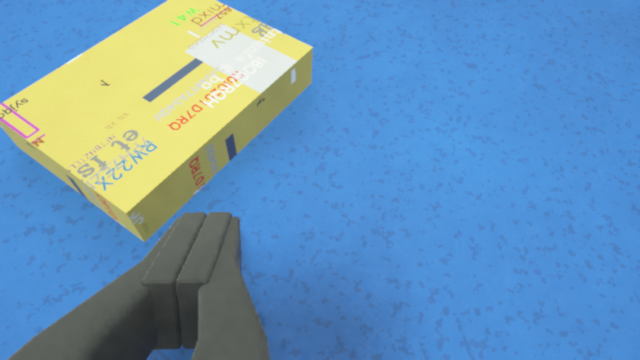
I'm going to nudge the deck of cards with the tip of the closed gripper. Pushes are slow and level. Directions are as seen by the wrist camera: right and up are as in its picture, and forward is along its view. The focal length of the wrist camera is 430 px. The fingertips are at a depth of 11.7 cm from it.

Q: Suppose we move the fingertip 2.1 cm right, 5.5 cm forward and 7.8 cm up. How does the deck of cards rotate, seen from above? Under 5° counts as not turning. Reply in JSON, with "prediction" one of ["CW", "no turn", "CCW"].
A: {"prediction": "CCW"}

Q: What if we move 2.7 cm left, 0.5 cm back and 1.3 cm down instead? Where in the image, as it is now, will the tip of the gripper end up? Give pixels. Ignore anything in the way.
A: (101, 292)

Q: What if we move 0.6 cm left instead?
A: (187, 239)
